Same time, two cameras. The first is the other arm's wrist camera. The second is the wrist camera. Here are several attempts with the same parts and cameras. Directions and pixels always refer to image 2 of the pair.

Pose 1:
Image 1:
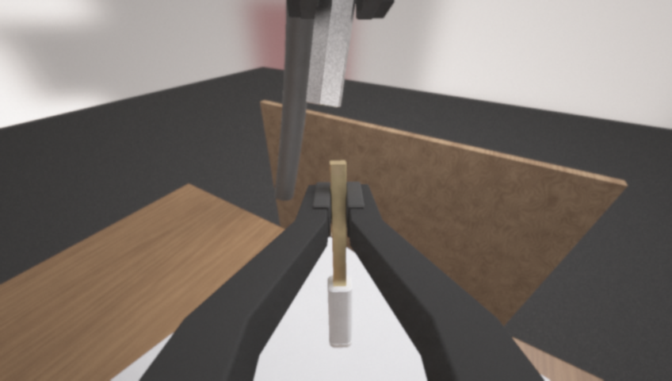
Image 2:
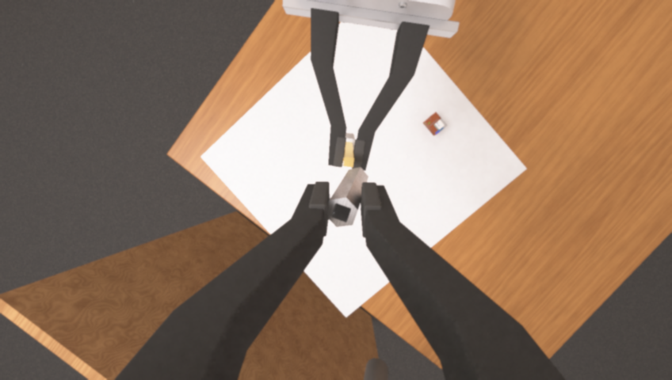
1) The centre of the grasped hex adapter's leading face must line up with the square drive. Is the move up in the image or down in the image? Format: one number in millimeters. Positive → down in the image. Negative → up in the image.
-3.8
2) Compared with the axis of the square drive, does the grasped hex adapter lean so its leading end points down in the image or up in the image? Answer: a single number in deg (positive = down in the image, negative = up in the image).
1
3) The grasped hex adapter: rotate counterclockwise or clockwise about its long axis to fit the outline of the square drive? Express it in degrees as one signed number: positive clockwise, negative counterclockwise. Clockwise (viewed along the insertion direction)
-10
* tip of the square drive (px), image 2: (348, 162)

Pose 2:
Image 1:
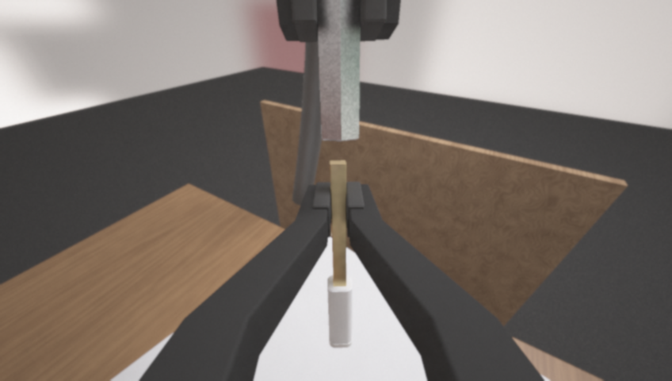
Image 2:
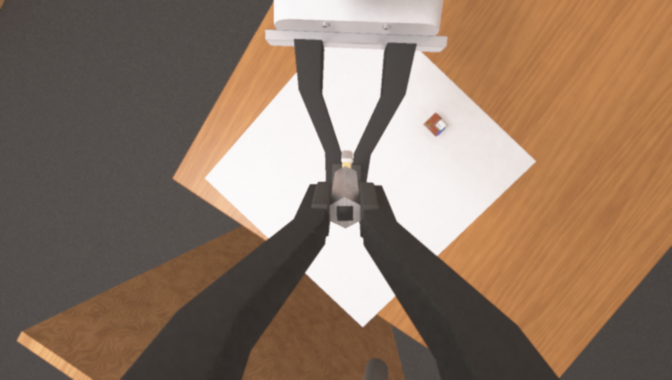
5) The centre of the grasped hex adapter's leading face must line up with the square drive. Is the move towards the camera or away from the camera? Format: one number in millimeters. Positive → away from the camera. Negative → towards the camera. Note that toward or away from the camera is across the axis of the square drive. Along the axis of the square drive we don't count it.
11.7
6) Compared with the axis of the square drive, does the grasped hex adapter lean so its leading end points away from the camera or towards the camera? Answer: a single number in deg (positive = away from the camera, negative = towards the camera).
0
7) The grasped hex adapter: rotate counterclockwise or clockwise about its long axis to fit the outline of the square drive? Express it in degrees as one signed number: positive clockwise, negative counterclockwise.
2
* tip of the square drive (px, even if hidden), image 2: (345, 189)
